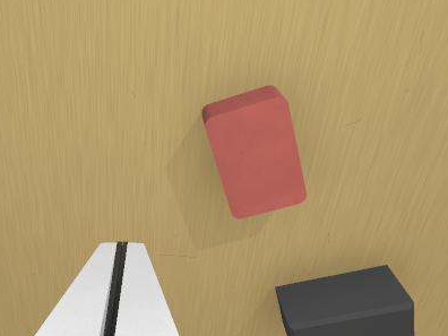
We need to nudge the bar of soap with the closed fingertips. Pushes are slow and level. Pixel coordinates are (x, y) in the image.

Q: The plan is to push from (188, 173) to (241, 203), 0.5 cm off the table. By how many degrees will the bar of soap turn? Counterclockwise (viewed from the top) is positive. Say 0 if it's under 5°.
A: 21
